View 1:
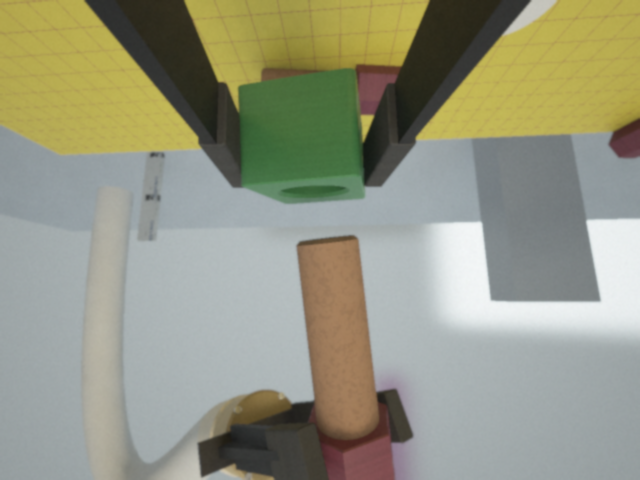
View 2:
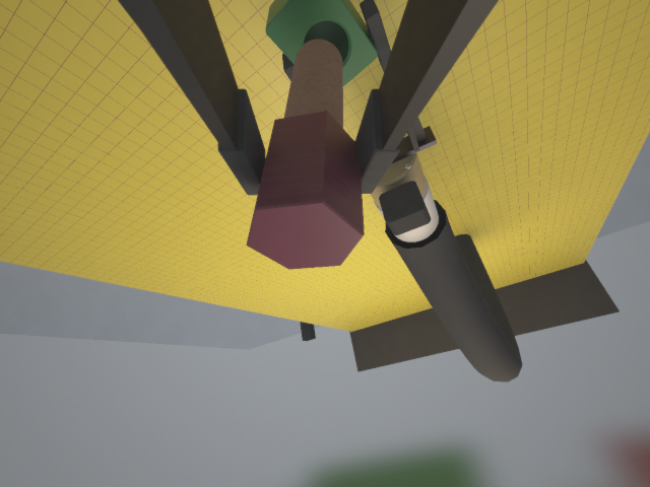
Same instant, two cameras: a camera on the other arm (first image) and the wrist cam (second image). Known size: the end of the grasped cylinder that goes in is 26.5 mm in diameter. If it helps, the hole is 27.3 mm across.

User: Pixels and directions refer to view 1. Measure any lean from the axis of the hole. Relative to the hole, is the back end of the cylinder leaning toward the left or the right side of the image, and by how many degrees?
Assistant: Toward the right side, 4 degrees

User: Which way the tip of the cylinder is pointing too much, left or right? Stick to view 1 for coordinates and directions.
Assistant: It points too much to the left.

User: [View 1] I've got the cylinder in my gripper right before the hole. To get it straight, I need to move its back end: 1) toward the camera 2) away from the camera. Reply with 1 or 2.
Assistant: 1

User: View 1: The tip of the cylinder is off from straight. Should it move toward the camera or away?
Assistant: away

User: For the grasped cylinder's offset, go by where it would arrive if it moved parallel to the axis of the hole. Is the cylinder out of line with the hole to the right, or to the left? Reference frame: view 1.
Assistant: right

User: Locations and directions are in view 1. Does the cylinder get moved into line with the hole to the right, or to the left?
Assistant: left

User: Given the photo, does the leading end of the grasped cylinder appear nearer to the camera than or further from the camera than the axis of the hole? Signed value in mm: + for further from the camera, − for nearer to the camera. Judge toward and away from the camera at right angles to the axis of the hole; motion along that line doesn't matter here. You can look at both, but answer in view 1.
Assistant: 2.1
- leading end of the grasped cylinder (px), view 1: [326, 238]
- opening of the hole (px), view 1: [313, 192]
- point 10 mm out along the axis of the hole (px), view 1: [314, 216]
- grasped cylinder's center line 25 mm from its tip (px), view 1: [333, 296]
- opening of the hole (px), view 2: [326, 48]
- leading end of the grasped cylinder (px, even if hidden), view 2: [318, 64]
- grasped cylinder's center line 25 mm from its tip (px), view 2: [316, 87]
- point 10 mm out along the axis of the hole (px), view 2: [327, 56]
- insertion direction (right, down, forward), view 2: [-0.04, -0.80, 0.60]
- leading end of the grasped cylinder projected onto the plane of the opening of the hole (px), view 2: [317, 50]
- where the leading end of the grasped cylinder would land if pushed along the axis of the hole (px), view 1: [324, 192]

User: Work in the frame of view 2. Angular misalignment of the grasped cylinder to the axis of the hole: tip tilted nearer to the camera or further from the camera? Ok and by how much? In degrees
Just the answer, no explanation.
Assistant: 0°

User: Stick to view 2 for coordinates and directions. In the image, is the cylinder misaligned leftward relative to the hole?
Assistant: Yes
